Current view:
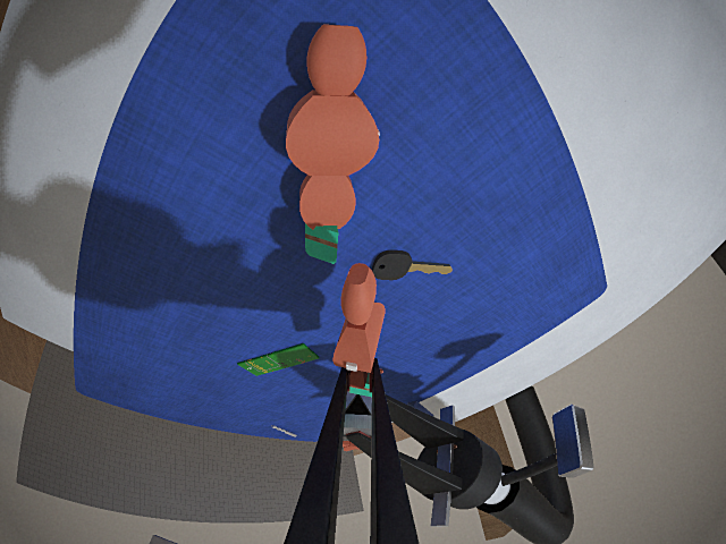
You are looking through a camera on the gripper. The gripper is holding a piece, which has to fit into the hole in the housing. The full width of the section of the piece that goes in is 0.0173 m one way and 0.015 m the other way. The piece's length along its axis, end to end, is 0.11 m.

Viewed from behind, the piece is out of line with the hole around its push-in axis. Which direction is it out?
Clockwise
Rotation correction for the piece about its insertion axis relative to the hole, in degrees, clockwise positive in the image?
-11
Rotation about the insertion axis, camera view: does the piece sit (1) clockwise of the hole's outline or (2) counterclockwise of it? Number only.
1
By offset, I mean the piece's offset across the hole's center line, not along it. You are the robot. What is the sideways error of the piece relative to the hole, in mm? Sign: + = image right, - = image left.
+3.1 mm
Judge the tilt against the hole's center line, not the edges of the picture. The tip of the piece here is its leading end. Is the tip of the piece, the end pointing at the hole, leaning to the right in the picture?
Yes
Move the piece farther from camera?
No
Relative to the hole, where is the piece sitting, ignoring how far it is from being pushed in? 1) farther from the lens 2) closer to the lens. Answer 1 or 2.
1
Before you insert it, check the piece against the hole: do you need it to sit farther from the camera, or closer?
Closer
